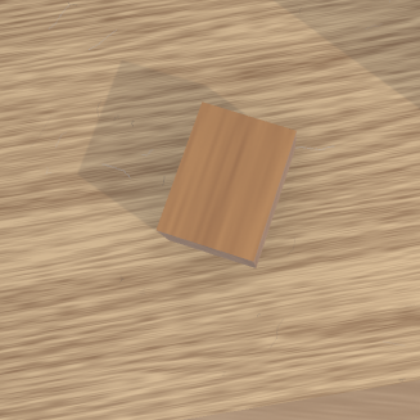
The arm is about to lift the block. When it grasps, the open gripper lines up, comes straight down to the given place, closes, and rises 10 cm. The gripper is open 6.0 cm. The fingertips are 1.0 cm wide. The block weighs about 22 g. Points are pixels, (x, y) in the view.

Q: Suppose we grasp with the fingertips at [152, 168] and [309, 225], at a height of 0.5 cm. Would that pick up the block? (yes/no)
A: yes
